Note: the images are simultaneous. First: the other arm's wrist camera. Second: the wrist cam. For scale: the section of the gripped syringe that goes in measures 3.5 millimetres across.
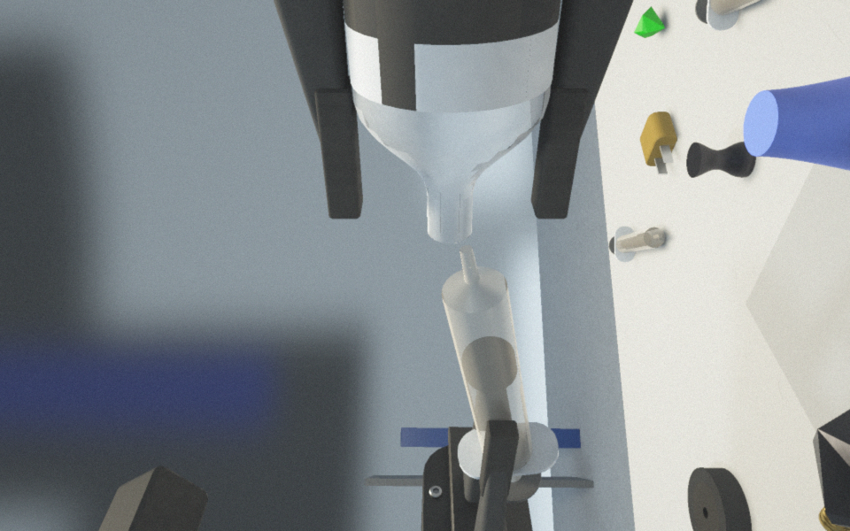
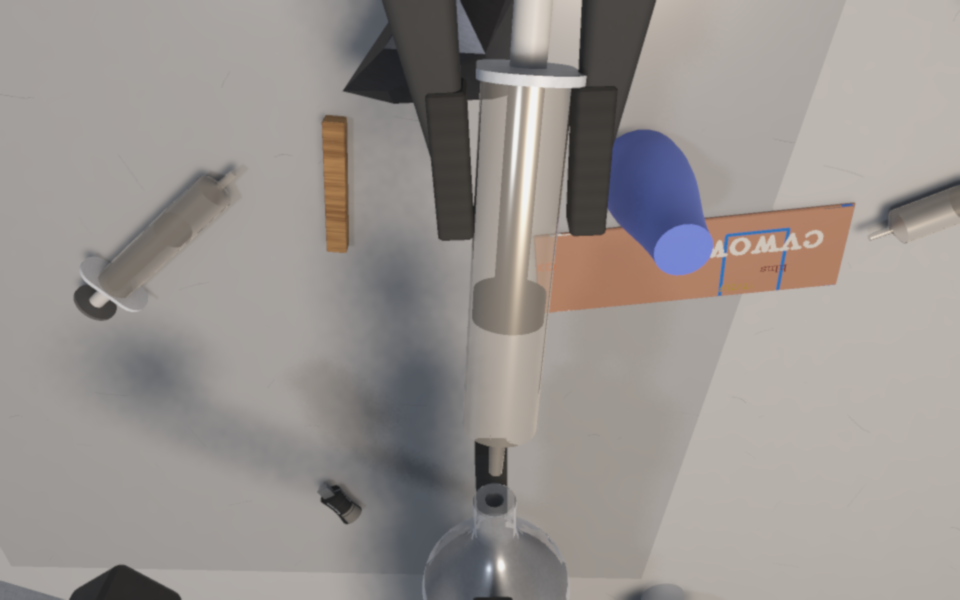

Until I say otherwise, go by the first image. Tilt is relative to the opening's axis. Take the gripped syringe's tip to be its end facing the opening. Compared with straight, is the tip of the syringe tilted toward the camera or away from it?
The tip is tilted 5° toward the camera.

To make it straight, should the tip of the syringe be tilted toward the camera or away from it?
The tip should be tilted 5° away from the camera.

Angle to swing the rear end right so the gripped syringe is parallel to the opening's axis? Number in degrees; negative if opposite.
-10
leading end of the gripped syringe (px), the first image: [466, 249]
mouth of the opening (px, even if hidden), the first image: [449, 232]
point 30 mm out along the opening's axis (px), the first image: [449, 334]
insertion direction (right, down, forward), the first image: [-0.02, -0.81, -0.59]
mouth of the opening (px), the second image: [494, 499]
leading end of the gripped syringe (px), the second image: [495, 471]
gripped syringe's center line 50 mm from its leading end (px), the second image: [512, 255]
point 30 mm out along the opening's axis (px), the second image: [492, 397]
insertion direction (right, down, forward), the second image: [0.02, 0.82, 0.57]
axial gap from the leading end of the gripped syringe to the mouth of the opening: 5 mm
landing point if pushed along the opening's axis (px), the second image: [495, 486]
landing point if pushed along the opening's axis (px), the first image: [466, 231]

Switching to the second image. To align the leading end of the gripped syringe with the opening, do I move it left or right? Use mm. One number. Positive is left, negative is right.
0

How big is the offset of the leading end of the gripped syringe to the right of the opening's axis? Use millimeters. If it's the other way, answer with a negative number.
0
